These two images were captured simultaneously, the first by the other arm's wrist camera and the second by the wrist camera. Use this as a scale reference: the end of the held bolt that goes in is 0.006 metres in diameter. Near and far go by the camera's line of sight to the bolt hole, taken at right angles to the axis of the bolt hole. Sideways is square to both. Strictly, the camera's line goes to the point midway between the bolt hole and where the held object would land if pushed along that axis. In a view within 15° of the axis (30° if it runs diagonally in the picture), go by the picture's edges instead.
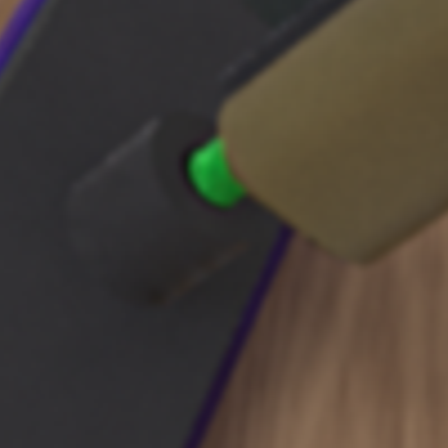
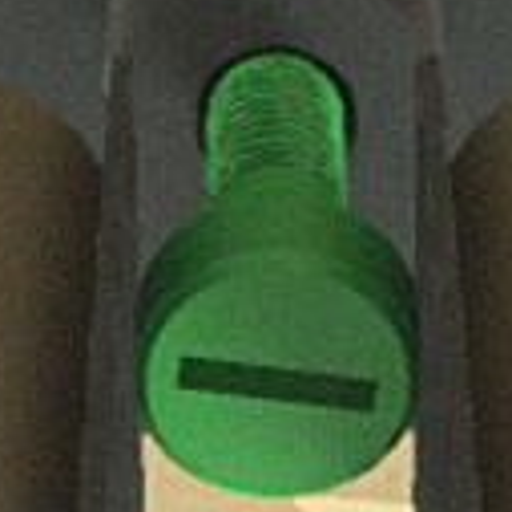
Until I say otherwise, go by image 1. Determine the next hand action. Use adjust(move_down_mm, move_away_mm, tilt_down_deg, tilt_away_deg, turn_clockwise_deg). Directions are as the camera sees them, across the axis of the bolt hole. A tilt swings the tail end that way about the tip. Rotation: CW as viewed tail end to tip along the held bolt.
adjust(-0.5, -0.3, 0, 0, 0)
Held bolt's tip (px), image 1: (214, 179)
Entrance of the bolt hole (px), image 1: (209, 177)
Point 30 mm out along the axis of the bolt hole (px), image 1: (422, 13)
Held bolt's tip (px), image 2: (275, 111)
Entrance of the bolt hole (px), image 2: (276, 121)
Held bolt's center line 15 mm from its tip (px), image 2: (276, 287)
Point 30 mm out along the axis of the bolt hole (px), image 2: (279, 508)
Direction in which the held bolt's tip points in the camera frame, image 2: [-0.02, -0.41, 0.91]
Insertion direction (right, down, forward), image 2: [-0.02, -0.42, 0.91]
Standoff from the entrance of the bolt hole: 0.2 mm
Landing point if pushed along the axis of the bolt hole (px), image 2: (275, 110)
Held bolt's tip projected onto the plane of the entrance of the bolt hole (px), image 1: (213, 180)
